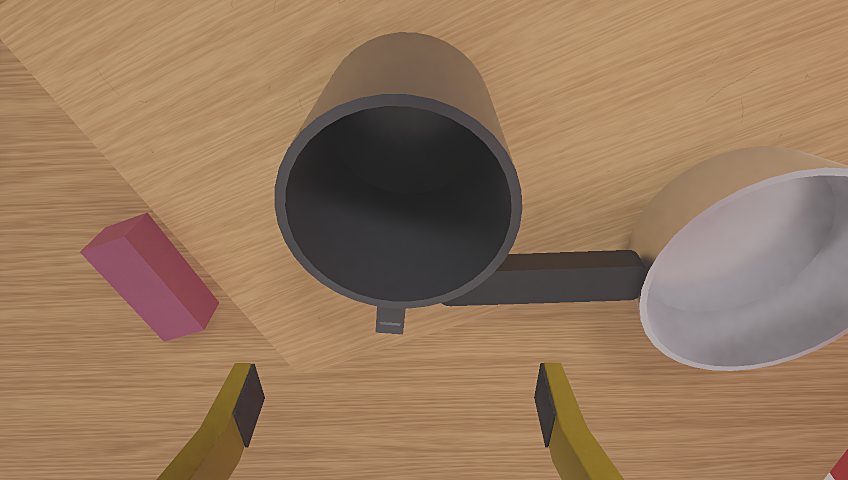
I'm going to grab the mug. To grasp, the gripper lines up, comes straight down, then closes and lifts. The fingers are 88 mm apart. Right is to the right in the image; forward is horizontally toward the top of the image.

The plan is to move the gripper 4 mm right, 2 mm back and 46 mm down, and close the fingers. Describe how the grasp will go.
It slips out as the fingers close.

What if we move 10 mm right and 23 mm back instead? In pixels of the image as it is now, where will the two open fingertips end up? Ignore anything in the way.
(302, 426) and (557, 425)

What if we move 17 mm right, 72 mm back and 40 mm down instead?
(350, 414) and (537, 414)

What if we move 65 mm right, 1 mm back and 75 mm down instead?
(453, 248) and (650, 247)

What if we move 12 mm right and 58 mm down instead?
(330, 269) and (539, 268)
